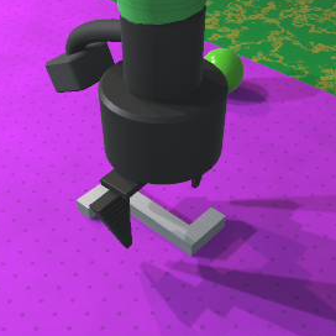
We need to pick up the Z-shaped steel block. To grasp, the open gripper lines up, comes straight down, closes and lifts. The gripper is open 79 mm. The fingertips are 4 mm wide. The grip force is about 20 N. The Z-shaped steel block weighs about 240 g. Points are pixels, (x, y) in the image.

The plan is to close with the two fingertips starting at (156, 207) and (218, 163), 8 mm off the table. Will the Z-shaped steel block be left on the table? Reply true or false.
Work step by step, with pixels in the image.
Way in: a finger hits the Z-shaped steel block at (157, 205).
Answer: true
